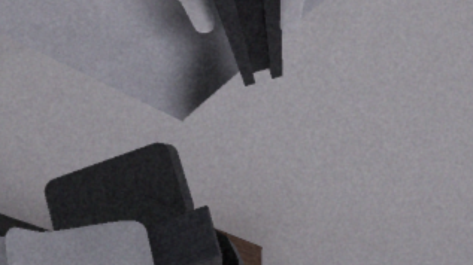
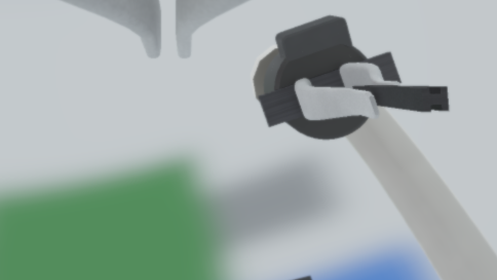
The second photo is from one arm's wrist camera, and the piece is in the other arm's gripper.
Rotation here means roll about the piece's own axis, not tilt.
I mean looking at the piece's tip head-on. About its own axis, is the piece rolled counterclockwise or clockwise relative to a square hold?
Clockwise
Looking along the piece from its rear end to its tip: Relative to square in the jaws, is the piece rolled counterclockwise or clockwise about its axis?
Counterclockwise
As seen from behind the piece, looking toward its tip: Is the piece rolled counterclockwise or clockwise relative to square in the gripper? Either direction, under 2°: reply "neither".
Counterclockwise
